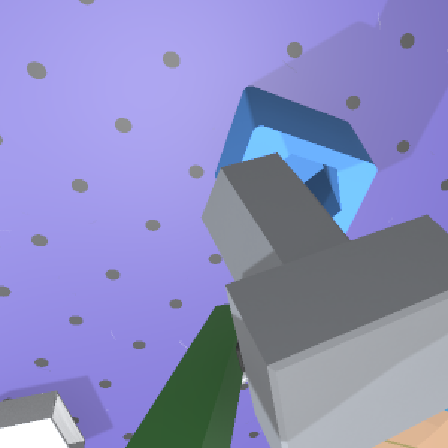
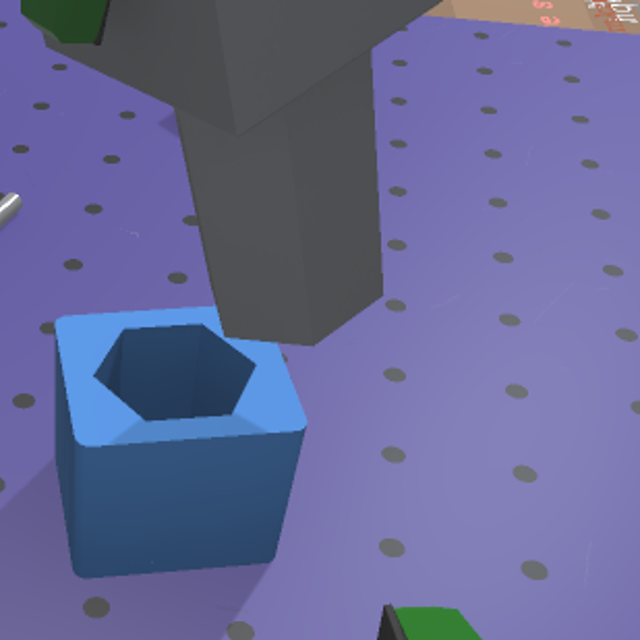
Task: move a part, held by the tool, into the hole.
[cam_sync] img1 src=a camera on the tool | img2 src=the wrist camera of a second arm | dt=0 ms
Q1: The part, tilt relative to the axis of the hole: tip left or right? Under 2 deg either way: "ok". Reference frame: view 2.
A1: Right

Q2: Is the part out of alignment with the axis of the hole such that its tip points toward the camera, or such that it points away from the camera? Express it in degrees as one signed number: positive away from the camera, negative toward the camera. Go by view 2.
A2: 6
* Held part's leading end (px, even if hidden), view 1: (254, 200)
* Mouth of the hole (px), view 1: (298, 197)
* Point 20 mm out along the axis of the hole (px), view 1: (309, 229)
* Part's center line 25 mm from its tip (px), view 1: (290, 252)
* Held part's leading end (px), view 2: (293, 291)
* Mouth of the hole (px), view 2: (175, 370)
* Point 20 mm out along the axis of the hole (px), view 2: (184, 281)
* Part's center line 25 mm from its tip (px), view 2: (277, 167)
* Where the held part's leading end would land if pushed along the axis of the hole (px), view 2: (276, 378)
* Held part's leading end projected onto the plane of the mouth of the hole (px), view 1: (248, 169)
